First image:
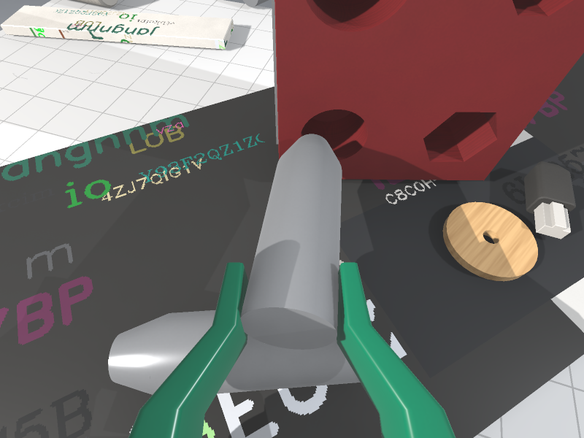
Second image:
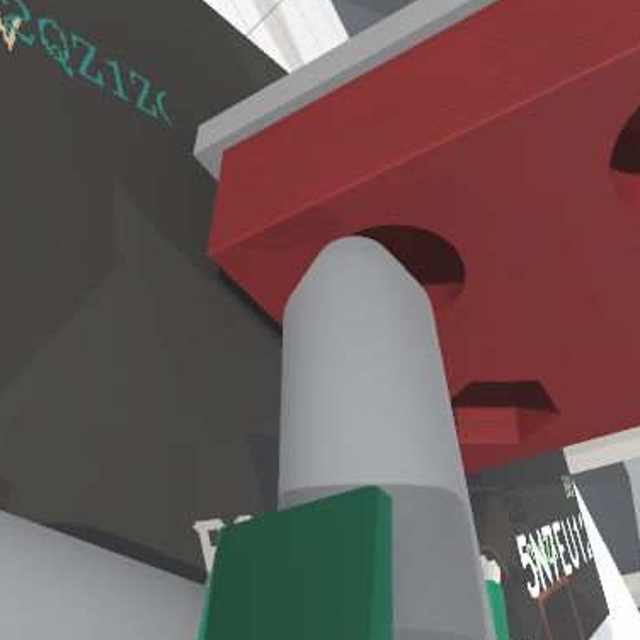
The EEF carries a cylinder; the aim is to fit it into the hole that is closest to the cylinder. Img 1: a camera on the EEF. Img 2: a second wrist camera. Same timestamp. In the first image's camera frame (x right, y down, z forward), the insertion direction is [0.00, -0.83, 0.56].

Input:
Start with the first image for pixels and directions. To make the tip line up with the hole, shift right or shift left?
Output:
Right

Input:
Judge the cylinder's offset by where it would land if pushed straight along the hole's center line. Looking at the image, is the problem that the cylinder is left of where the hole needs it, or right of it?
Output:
It's left of it.

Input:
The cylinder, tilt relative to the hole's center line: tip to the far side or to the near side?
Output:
Far side

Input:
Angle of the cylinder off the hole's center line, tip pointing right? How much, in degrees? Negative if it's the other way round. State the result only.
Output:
6

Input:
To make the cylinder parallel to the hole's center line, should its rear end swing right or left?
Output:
Right

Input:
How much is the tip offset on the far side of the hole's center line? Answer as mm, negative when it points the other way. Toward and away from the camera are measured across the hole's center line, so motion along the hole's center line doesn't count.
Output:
2.2
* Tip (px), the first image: (312, 149)
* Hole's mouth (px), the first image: (333, 137)
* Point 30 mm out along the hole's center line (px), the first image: (339, 187)
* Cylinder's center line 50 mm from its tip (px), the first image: (301, 230)
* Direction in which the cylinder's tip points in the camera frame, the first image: [0.12, -0.74, 0.66]
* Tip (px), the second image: (353, 271)
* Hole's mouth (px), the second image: (392, 280)
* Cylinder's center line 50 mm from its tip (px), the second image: (369, 455)
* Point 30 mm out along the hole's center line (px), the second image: (396, 394)
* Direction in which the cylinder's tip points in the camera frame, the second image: [-0.07, -0.72, 0.69]
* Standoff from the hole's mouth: 3.9 mm
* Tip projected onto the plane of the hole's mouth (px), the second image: (353, 257)
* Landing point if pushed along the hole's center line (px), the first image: (311, 143)

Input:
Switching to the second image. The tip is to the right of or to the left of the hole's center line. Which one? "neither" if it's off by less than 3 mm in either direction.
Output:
Left

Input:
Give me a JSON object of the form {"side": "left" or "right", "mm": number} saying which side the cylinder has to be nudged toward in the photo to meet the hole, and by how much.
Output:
{"side": "right", "mm": 8.1}

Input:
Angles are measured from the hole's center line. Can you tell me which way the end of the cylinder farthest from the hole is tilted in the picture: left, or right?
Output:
Right

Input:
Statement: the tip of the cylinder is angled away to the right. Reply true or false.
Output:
false
